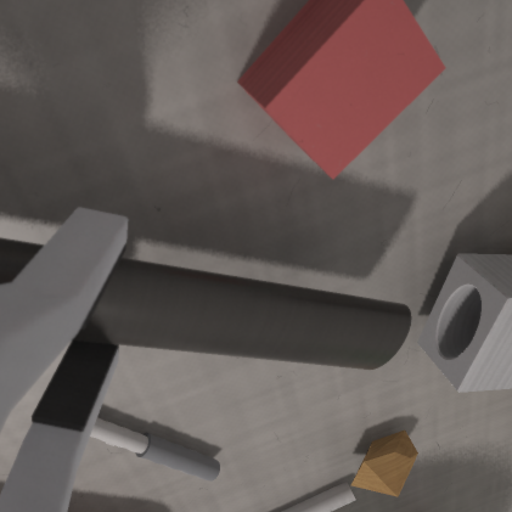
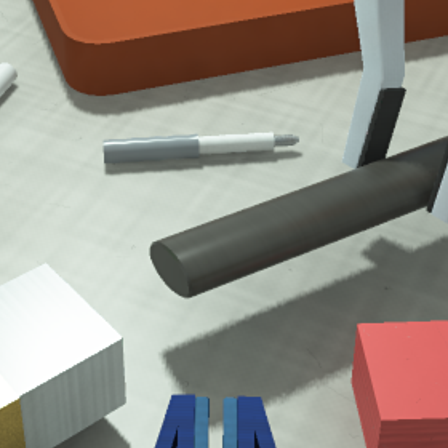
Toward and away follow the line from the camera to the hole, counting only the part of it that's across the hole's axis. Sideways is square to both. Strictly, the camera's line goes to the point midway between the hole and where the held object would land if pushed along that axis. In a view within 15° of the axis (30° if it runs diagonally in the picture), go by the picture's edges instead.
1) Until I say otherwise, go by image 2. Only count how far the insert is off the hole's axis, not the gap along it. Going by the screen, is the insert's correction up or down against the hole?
The correction is down on the screen.

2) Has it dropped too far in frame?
No

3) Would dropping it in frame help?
Yes

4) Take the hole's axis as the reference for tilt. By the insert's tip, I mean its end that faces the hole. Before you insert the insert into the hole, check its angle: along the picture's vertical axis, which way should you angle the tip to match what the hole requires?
Down

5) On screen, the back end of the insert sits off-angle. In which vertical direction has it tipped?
Down

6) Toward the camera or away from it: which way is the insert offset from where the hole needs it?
Toward

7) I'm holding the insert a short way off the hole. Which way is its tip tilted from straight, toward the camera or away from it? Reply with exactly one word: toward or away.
away

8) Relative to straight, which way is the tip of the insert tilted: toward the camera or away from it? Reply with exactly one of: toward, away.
away

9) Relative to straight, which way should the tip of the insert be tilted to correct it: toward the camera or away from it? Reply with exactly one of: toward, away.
toward
